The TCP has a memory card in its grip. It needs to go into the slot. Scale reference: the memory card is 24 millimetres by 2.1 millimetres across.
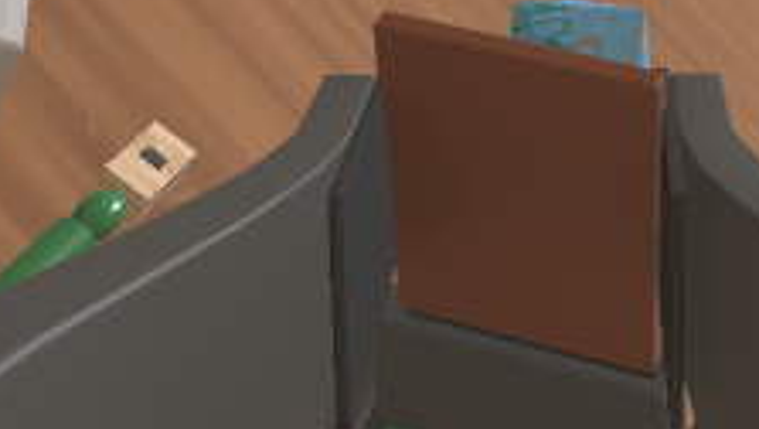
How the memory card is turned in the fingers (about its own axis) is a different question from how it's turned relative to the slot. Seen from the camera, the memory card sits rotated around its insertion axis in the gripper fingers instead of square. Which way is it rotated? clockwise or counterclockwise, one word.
clockwise
